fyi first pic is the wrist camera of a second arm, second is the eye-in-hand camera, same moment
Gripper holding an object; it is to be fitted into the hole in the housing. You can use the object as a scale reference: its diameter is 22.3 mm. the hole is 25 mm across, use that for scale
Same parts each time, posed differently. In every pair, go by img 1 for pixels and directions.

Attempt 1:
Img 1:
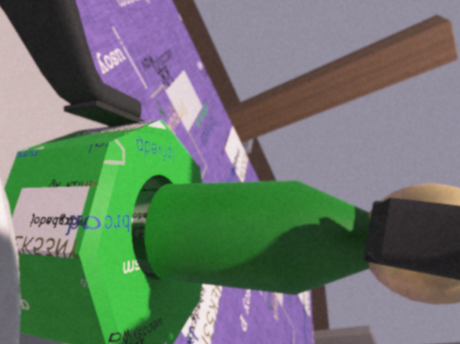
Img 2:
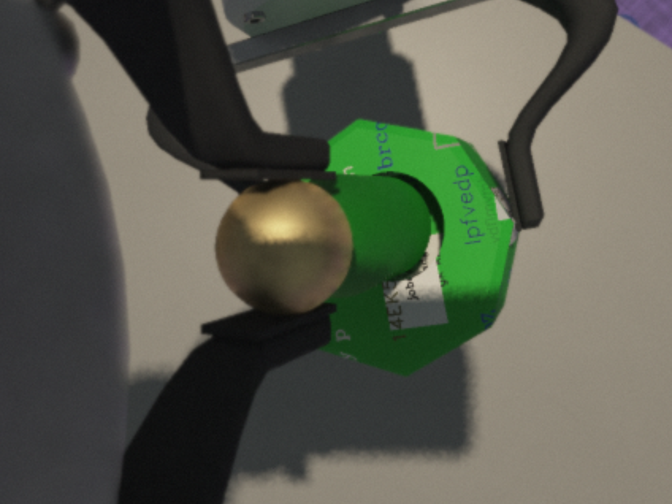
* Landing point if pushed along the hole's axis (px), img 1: (159, 231)

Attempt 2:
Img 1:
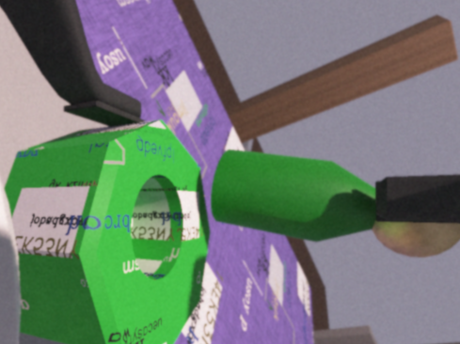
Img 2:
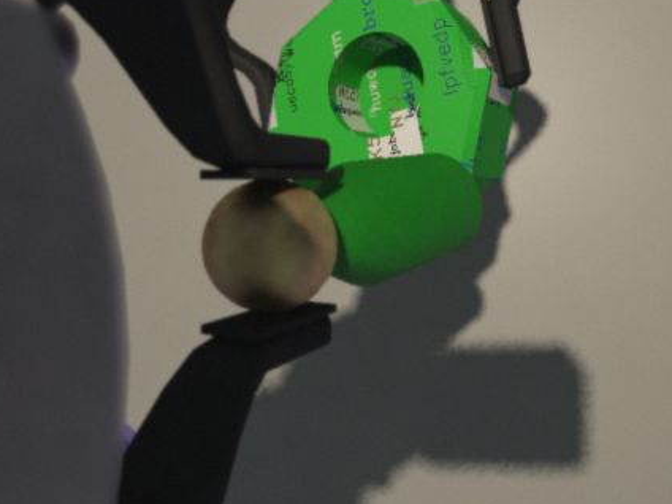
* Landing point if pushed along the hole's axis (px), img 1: (208, 185)

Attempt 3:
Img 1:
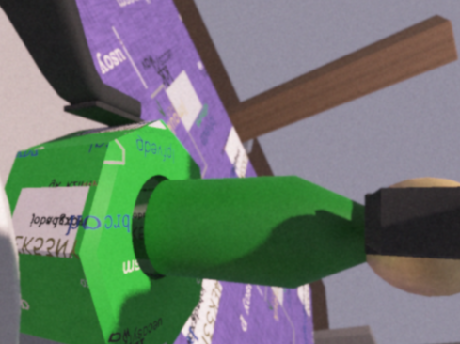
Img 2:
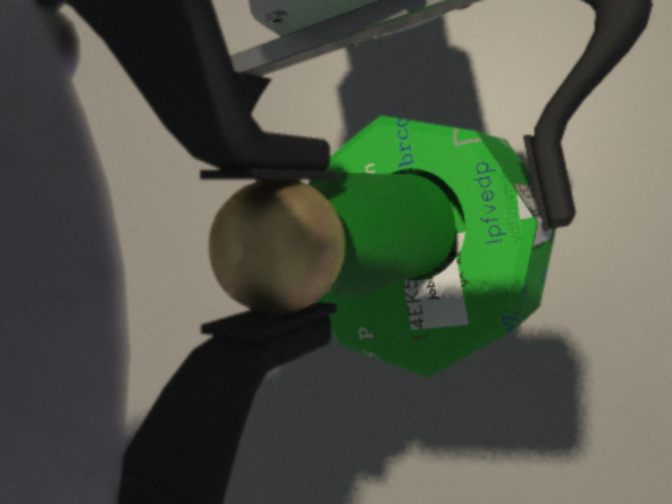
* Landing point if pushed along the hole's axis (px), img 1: (160, 226)
